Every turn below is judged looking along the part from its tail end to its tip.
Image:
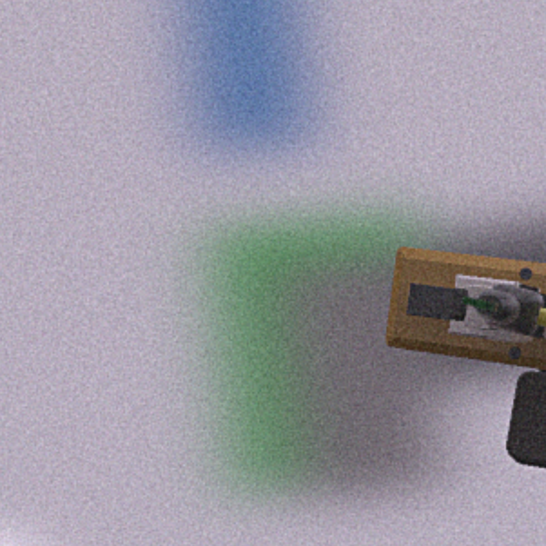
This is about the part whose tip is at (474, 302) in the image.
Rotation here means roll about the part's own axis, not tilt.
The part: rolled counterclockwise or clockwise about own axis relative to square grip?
Counterclockwise
